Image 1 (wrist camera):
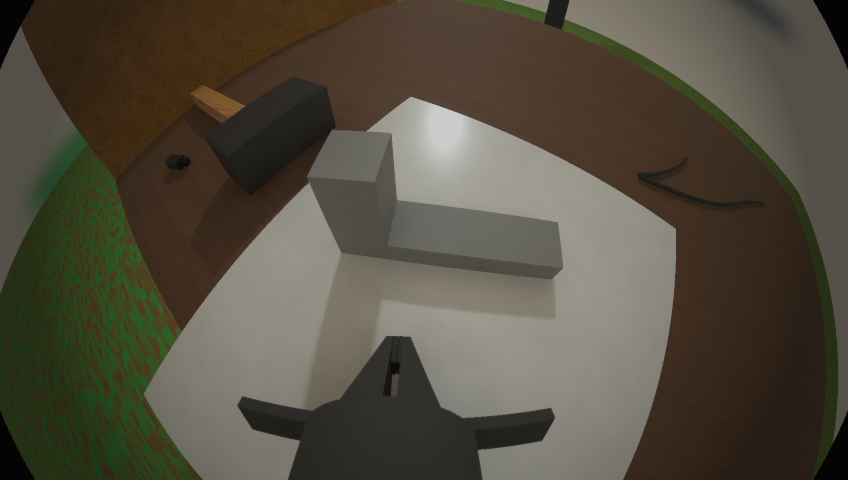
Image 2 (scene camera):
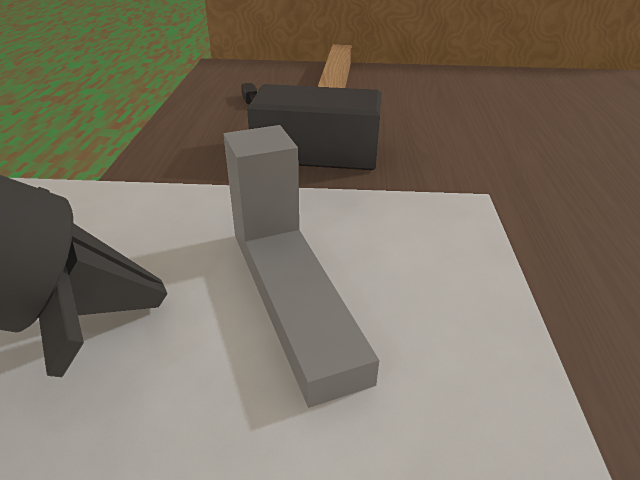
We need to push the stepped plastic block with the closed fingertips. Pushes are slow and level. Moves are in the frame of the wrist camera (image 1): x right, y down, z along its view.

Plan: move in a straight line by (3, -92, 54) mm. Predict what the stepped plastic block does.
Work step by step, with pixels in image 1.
The push goes from (398, 341) to (410, 182).
In image 1, it goes mostly up.
The center of mass is at (417, 219). Projected to the push's height, it's at (417, 234).
The push's line passes left of the center of mass.
Pushing up, left of the center of mass, turns it clockwise.
Answer: It slides, and turns clockwise by about 25° (seen from above).

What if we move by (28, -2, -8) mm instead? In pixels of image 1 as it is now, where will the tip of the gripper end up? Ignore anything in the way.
(455, 343)

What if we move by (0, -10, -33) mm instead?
(391, 347)

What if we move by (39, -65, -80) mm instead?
(538, 183)

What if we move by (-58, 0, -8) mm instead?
(288, 339)
